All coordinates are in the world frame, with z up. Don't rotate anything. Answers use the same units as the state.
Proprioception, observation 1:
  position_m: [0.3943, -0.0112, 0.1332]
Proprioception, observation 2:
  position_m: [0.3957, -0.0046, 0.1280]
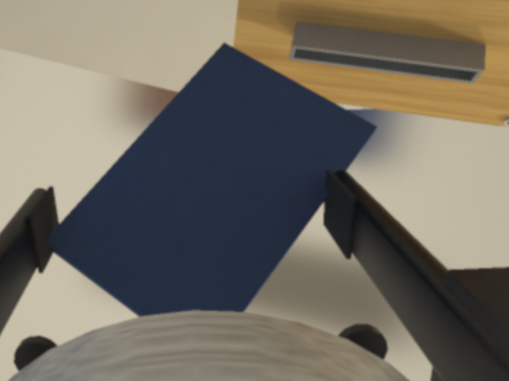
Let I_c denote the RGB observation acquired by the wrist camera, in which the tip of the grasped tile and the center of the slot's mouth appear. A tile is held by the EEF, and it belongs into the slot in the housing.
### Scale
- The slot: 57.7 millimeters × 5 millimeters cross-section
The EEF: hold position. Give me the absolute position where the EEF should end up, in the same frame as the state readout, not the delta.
[0.3957, -0.0046, 0.1280]
